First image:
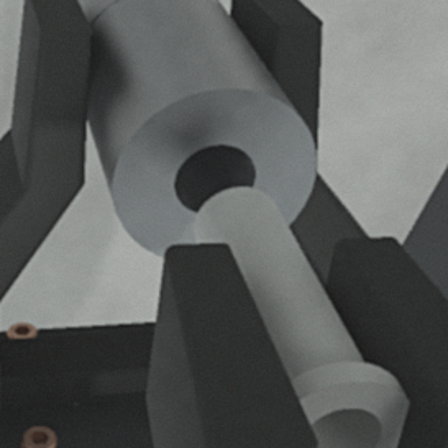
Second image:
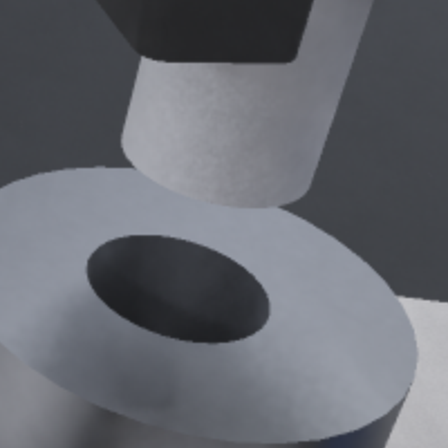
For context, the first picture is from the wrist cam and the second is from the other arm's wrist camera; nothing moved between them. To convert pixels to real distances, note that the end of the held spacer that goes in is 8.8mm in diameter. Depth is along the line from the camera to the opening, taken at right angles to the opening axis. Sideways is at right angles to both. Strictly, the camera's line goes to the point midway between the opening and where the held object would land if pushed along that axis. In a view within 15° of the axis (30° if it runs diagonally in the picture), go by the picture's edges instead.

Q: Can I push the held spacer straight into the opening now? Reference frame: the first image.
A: Yes. It's lined up and straight, so guide it straight in.

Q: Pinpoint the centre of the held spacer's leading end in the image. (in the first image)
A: (236, 223)

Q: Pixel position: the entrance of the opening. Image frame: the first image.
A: (215, 180)

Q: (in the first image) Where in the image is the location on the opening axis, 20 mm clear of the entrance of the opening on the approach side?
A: (275, 302)

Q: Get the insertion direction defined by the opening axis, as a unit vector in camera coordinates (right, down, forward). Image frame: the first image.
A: [-0.11, -0.45, 0.89]

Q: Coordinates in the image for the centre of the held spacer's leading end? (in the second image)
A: (214, 157)

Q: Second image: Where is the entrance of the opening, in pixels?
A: (176, 286)

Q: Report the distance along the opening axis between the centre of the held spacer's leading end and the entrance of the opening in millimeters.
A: 7.8 mm

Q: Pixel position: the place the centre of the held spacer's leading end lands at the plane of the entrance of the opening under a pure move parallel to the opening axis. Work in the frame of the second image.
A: (176, 286)

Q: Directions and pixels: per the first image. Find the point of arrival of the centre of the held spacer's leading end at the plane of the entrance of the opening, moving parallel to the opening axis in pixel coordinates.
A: (215, 180)
